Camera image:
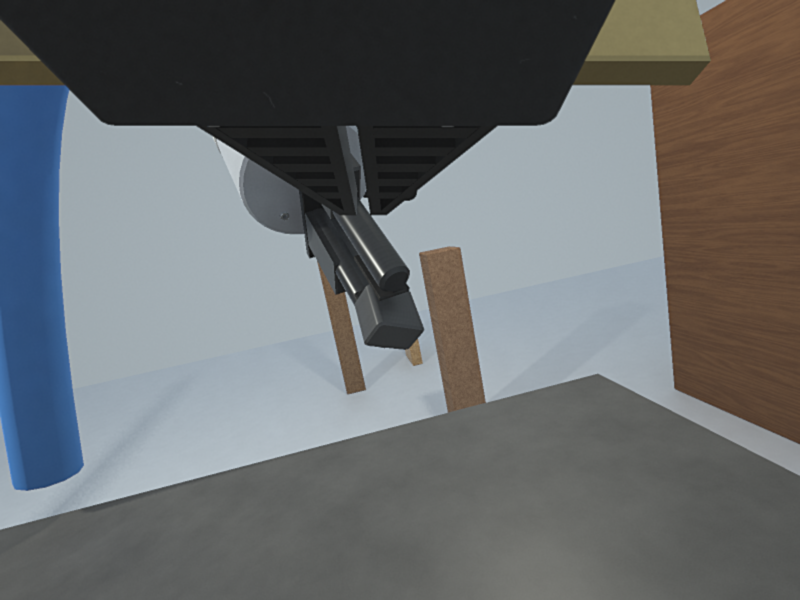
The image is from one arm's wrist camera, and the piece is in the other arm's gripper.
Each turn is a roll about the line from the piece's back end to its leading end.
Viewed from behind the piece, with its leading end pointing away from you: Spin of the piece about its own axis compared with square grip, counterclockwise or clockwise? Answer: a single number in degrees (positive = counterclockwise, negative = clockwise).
26
